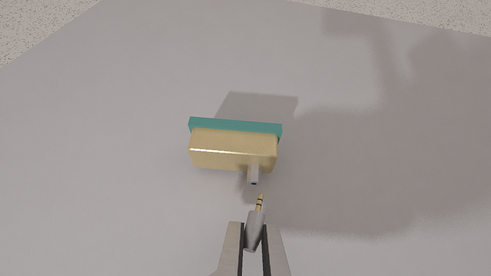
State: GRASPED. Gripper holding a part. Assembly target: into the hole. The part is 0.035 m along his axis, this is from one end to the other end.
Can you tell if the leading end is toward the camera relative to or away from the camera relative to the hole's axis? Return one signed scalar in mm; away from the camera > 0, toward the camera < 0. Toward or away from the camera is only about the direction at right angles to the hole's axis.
0.8
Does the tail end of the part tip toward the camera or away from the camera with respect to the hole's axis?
toward
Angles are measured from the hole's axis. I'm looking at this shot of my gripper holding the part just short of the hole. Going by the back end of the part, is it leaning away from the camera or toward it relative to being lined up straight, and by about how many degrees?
Toward the camera, 11°
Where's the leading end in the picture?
(261, 194)
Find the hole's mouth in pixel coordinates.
(253, 183)
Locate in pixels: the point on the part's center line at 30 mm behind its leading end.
(251, 241)
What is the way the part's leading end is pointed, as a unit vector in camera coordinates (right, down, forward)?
[0.24, -0.70, 0.67]
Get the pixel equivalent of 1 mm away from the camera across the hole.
0.5
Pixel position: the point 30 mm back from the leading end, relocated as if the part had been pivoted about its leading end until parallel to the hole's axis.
(259, 245)
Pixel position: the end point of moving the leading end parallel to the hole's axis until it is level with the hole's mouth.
(261, 184)
